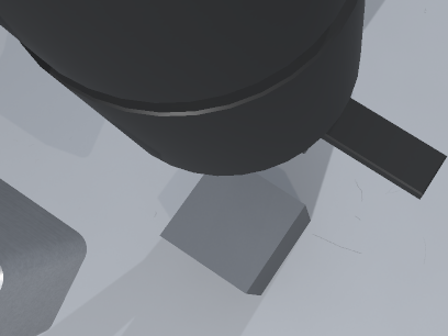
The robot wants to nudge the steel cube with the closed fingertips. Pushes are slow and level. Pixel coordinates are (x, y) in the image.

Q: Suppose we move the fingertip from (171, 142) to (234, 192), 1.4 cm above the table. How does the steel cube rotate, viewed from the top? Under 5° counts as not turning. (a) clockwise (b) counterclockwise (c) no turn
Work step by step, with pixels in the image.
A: In the image, it goes mostly right.
The center of mass is at (242, 227).
The push's line passes above the center of mass.
Pushing right, above the center of mass, turns it clockwise.
Answer: a
